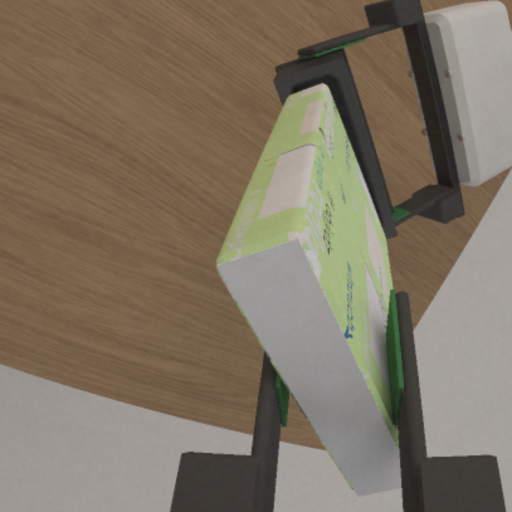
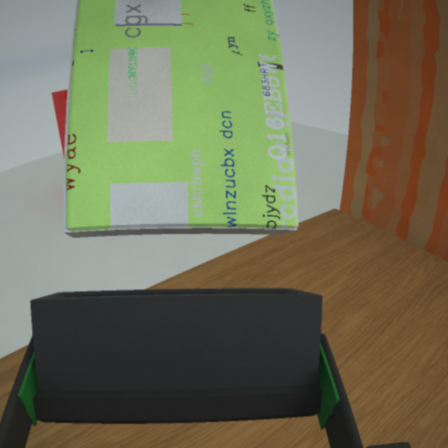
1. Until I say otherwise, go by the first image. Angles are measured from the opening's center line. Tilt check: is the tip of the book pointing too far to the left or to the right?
right

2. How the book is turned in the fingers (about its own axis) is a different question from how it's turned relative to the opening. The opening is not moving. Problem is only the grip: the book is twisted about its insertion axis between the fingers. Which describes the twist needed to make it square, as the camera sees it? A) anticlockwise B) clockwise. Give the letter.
B

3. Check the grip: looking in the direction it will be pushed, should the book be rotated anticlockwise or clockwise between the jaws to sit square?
It should be rotated clockwise between the jaws.

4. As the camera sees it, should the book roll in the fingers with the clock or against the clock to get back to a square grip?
with the clock

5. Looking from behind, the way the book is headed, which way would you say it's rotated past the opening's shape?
Counterclockwise.

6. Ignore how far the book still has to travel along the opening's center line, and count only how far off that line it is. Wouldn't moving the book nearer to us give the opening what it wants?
No

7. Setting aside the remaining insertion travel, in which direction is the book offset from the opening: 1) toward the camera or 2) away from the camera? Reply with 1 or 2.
1

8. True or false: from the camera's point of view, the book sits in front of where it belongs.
True
